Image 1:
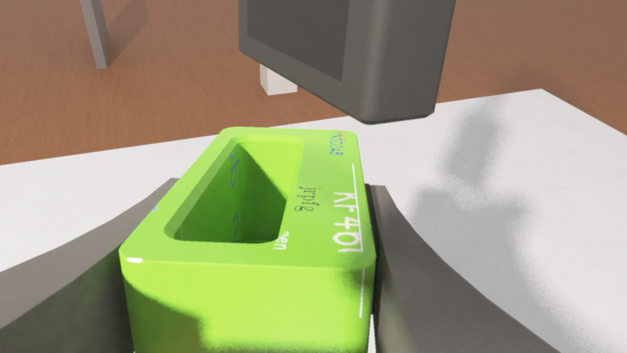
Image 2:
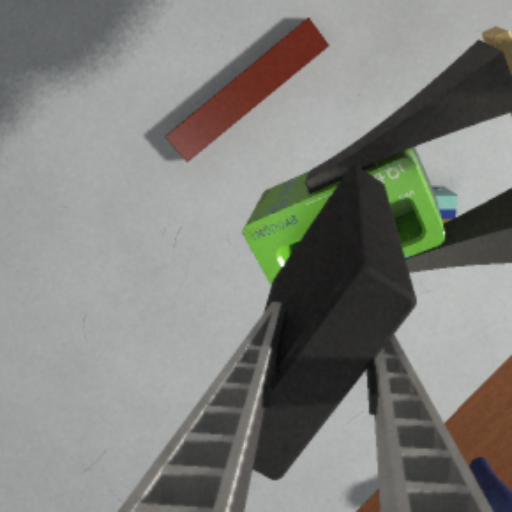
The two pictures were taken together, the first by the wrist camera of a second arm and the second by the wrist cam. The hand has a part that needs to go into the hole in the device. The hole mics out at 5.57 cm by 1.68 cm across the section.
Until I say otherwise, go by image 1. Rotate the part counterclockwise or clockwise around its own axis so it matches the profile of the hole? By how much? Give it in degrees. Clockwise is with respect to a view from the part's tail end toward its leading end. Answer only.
Clockwise, 32 deg

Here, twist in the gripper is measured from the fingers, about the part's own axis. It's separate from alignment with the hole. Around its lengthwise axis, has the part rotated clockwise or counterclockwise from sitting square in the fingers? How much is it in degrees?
Clockwise, 30 deg

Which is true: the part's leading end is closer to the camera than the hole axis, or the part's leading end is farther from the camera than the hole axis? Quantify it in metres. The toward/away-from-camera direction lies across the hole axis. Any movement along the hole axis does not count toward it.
0.000 m

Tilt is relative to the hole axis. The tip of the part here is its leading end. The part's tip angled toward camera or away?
away

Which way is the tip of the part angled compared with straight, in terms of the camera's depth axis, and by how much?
Away from the camera, 5°

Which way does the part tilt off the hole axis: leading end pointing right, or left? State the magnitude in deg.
Left, 2 deg

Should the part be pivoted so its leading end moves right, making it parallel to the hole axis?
Yes
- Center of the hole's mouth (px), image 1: (251, 173)
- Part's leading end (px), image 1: (318, 78)
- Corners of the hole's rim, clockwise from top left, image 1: (238, 135), (301, 137), (275, 240), (166, 235)
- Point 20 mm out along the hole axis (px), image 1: (249, 77)
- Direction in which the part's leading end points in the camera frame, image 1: [-0.07, 0.89, 0.44]
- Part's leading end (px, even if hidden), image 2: (327, 235)
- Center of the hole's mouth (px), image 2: (349, 243)
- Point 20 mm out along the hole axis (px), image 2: (346, 265)
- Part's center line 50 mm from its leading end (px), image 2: (322, 291)
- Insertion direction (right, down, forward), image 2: [0.10, -0.40, 0.91]
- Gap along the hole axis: 0.020 m
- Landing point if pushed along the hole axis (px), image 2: (331, 215)
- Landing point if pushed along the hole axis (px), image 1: (315, 173)

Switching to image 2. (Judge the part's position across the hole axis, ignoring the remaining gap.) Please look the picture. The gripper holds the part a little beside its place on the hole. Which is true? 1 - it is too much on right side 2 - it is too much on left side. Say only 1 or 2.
2
